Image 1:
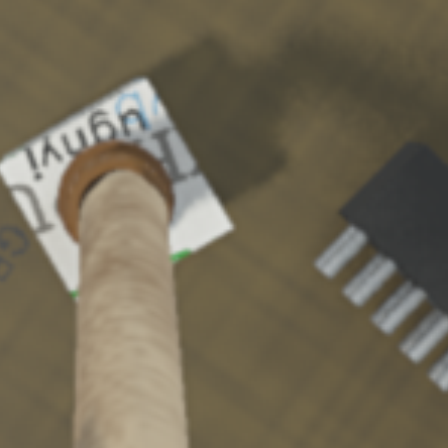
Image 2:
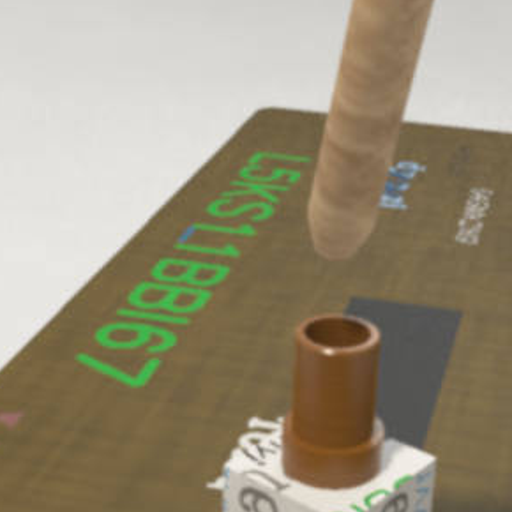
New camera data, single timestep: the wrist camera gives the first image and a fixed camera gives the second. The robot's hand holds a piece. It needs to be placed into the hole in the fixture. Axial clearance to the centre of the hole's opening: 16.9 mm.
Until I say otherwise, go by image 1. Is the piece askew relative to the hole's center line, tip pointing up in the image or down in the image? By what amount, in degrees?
Up, 21 deg
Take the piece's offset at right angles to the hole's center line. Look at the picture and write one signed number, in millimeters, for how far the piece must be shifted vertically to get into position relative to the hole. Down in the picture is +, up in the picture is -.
+3.9 mm
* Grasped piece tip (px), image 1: x=122, y=194
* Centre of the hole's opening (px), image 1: x=119, y=210
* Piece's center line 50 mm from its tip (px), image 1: x=128, y=368
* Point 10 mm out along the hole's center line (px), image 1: x=121, y=216
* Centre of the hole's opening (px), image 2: x=337, y=332
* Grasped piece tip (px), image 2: x=334, y=246
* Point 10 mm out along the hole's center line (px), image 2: x=340, y=286
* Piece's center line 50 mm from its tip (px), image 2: x=385, y=32
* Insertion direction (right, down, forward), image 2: [-0.04, 0.92, 0.38]
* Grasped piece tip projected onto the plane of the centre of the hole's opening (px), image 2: x=330, y=323
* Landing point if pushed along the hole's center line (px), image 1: x=119, y=187
